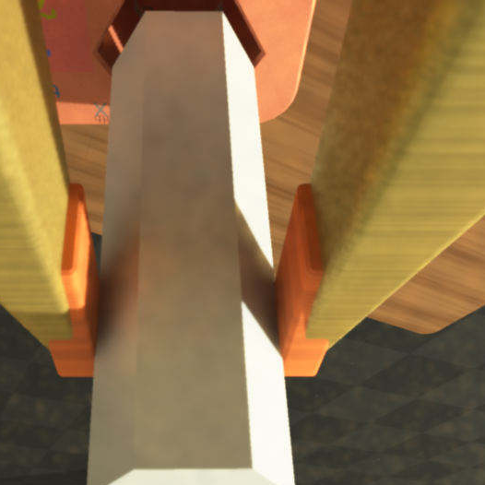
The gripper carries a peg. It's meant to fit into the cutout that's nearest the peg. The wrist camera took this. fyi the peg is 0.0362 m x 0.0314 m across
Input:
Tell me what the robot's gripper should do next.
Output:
Move the peg 2.4 mm towards the camera. Then slide it straight in.
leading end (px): [183, 67]
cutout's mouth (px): [179, 53]
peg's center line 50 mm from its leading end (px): [185, 220]
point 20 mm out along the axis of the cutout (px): [179, 109]
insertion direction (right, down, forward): [-0.01, -0.87, 0.49]
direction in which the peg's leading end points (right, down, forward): [-0.01, -0.87, 0.49]
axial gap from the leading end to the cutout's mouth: 2.3 mm
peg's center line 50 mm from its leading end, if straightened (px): [184, 221]
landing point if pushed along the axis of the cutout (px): [183, 61]
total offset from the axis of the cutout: 2.6 mm
